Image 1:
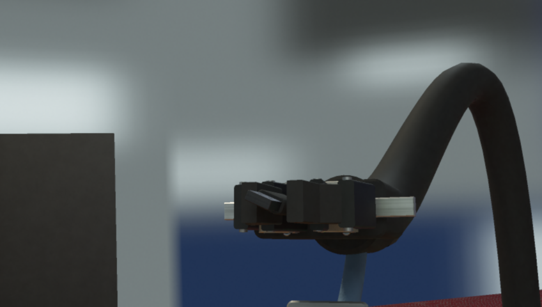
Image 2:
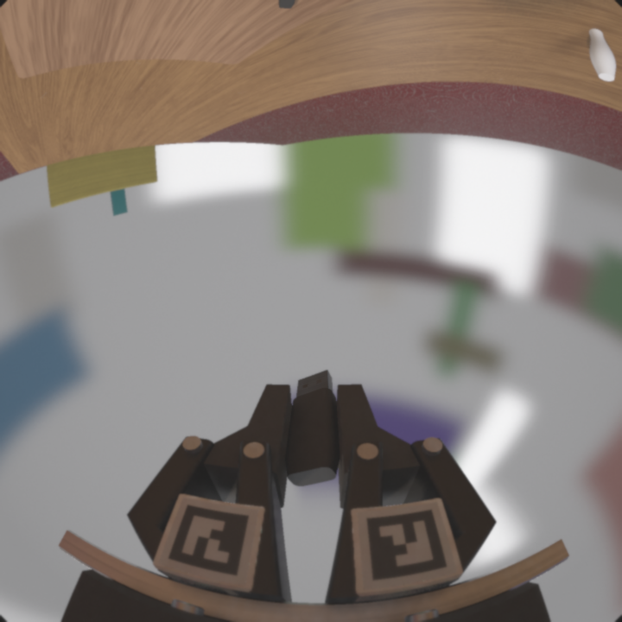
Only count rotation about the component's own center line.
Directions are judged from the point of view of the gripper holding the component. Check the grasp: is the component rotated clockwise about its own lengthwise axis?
No

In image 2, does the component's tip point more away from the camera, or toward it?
Away

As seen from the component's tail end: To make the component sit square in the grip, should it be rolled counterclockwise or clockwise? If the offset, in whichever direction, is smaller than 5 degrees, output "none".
Clockwise
